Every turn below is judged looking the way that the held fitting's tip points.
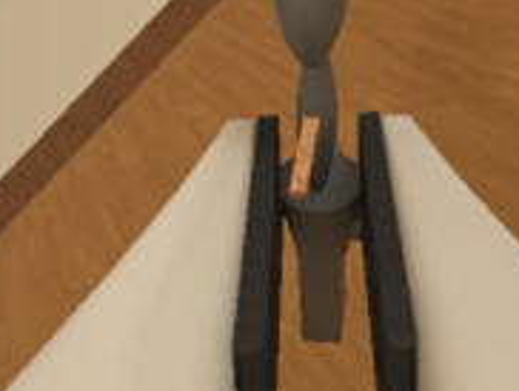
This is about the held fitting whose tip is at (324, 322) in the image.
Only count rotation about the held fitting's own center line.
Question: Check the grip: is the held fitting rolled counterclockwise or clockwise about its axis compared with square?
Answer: clockwise

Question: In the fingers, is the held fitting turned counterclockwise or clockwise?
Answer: clockwise
